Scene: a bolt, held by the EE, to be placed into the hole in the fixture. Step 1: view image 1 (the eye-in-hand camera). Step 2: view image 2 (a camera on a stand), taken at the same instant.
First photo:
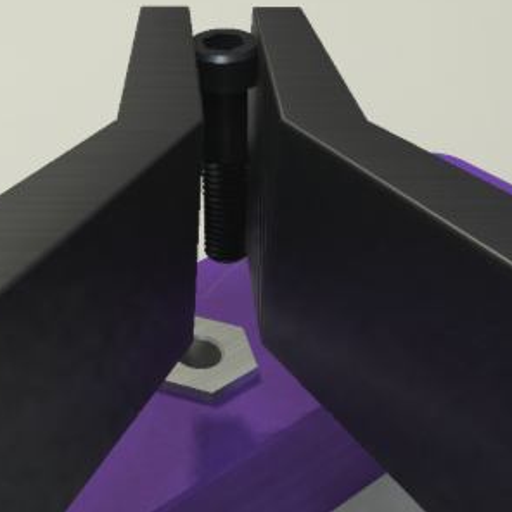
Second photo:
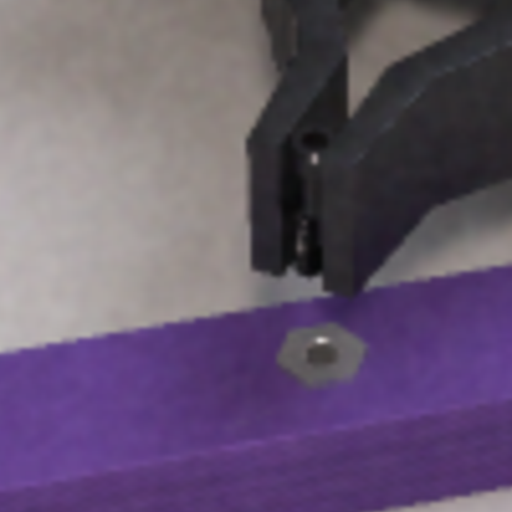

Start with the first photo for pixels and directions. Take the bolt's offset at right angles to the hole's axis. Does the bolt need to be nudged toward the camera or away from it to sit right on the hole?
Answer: Away from it
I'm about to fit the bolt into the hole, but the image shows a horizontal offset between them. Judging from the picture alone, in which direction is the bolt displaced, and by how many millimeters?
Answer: Right, 2 mm.
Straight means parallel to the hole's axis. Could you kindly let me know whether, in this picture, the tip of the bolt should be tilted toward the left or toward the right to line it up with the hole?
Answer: The tip should be tilted toward the left.
